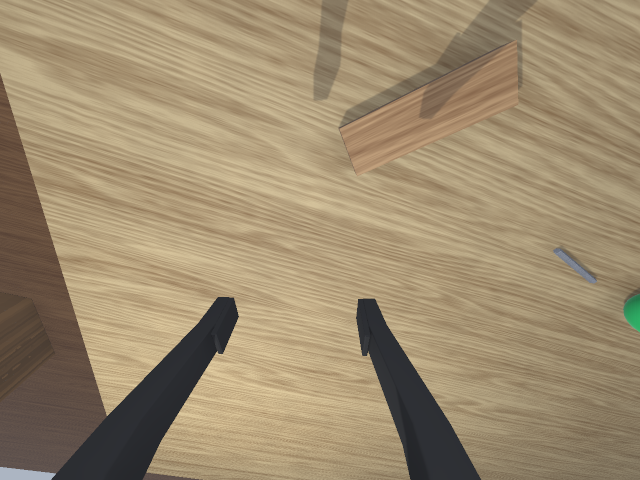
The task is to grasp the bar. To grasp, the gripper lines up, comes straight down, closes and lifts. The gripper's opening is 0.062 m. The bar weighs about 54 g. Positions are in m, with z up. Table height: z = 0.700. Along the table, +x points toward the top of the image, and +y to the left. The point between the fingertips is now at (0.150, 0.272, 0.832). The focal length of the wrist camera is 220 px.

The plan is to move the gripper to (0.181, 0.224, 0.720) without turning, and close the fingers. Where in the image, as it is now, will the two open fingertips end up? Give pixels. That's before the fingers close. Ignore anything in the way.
(327, 187) and (398, 187)

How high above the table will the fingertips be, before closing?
0.020 m

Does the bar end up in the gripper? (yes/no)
no

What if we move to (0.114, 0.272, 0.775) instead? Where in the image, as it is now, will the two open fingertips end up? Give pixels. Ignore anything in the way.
(268, 286) and (344, 287)

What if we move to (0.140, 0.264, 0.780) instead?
(273, 264) and (357, 264)

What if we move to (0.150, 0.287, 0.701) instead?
(265, 211) and (325, 212)

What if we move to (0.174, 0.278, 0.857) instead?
(183, 309) and (354, 310)

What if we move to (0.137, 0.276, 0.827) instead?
(237, 315) and (347, 316)

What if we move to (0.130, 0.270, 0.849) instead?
(235, 361) and (361, 363)

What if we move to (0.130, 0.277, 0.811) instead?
(246, 305) and (343, 306)

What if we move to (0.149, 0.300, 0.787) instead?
(219, 258) and (307, 259)
